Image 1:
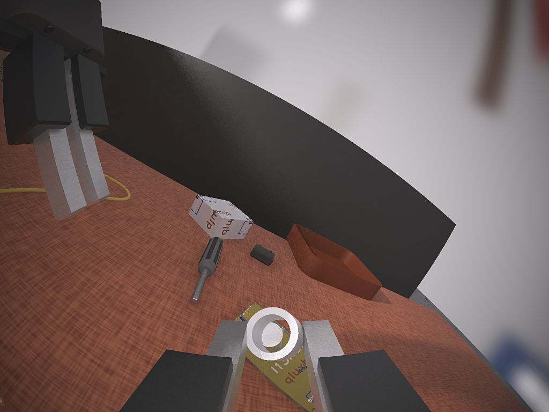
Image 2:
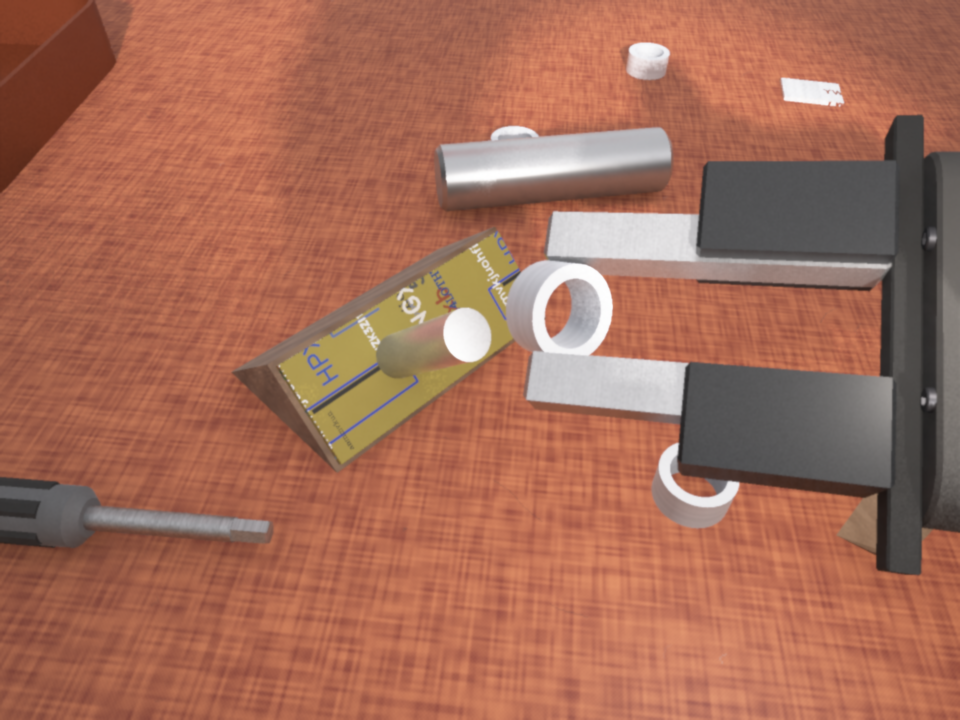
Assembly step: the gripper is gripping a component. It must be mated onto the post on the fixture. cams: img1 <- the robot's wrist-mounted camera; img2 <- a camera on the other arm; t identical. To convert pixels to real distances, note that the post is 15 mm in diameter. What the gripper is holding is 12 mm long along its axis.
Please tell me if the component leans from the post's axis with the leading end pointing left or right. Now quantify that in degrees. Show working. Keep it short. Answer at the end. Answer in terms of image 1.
Leading end at (279, 336)
10 mm back along its center line: (272, 334)
If it were straight, that would be at (279, 332)
The difference has a component of 7.3 px left
At about 2.38 px/mm, that's 7.3 / 2.38 = 3.1 mm
Its back end leans asin(3.1 / 10) = 18° that way, so its leading end points right
So: right, 18°
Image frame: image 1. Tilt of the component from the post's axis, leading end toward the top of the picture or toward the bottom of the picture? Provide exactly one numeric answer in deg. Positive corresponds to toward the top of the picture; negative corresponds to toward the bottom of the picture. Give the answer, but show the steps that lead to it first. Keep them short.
Leading end at (279, 336)
10 mm back along its center line: (272, 334)
If it were straight, that would be at (279, 332)
The difference has a component of 1.5 px toward the bottom of the picture
At about 2.22 px/mm, that's 1.5 / 2.22 = 0.7 mm
Its back end leans asin(0.7 / 10) = 4° that way, so its leading end points toward the top of the picture
So: 4
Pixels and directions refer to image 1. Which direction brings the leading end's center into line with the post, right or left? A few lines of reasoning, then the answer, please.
Leading end at (279, 336), post at (269, 334)
Gap along the axis ≈ 25.3 mm
Pushed straight on, it lands at (278, 345)
Its miss has a component of 9.1 px right
Scale that way ≈ 1.79 px/mm
Offset = 9.1 / 1.79 = 5.1 mm
So: left
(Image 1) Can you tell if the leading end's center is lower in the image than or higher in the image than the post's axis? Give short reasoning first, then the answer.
Leading end at (279, 336), post at (269, 334)
Gap along the axis ≈ 25.3 mm
Pushed straight on, it lands at (278, 345)
Its miss has a component of 11.1 px toward the bottom of the picture
Scale that way ≈ 1.67 px/mm
Offset = 11.1 / 1.67 = 6.6 mm
So: lower
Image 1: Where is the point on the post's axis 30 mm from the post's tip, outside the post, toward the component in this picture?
(267, 320)
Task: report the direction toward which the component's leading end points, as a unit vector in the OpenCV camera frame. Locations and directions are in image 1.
[0.31, 0.59, 0.74]
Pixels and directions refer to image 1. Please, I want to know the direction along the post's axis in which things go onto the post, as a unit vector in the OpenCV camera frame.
[0.00, 0.68, 0.73]
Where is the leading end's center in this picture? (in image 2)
(544, 307)
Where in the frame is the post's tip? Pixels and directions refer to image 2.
(467, 334)
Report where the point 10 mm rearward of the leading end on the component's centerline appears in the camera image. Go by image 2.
(568, 312)
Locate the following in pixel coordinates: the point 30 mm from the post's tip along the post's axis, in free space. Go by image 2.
(531, 315)
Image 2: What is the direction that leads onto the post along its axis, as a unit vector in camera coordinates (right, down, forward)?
[-0.52, 0.13, 0.84]
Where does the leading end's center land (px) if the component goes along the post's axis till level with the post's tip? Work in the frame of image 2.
(491, 323)
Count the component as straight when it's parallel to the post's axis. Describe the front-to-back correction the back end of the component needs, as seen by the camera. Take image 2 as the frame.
Leaning away from the camera
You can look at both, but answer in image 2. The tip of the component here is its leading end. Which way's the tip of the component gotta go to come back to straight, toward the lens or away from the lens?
Toward
